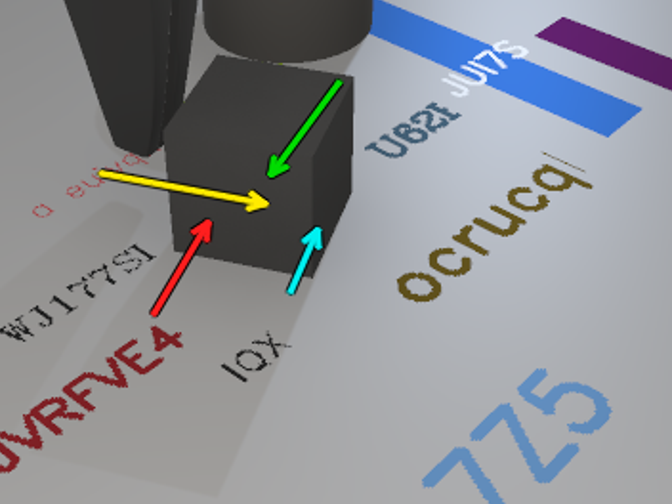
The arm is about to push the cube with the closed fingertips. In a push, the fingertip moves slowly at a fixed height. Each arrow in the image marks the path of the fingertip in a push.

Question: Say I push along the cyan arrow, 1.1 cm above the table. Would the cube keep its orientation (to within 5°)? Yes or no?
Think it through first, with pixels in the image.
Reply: The push goes from [290, 291] to [317, 229].
In the image, it goes mostly up.
The center of mass is at [263, 164]. Projected to the push's height, it's at [264, 191].
The push's line passes right of the center of mass.
Pushing up, right of the center of mass, turns it counterclockwise.
Answer: No
